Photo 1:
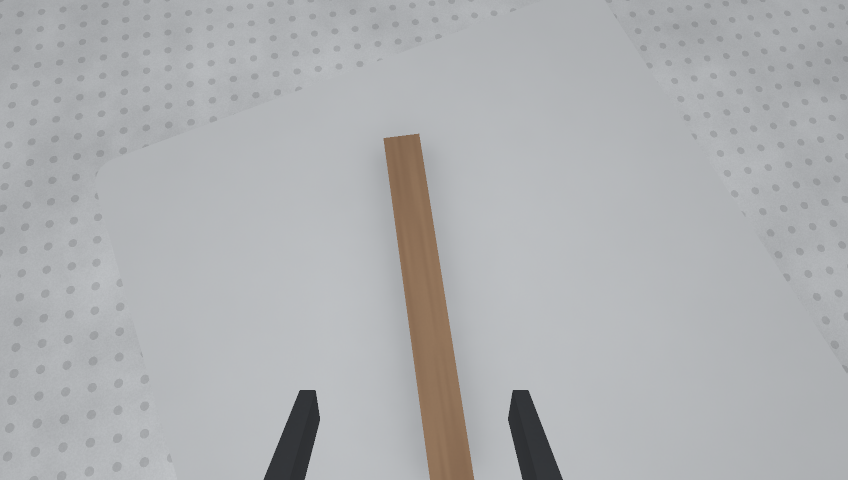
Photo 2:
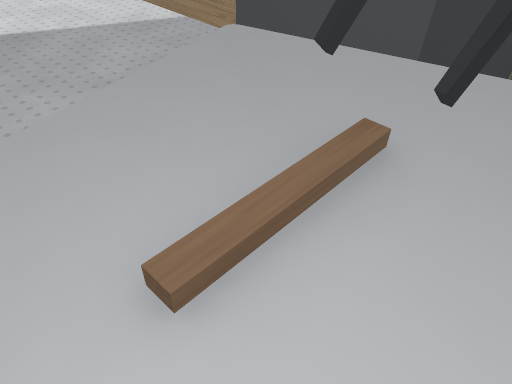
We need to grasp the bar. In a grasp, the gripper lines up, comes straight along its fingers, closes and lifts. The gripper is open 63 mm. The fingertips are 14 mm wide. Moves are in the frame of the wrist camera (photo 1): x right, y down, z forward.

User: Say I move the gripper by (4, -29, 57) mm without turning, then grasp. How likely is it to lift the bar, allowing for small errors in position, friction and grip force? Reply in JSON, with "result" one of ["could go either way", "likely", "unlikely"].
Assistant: {"result": "could go either way"}

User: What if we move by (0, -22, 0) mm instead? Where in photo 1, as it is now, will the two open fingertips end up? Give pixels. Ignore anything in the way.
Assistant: (318, 336) and (510, 337)

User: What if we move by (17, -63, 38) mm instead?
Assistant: (382, 217) and (530, 219)

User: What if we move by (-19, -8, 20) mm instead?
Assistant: (281, 362) and (447, 362)
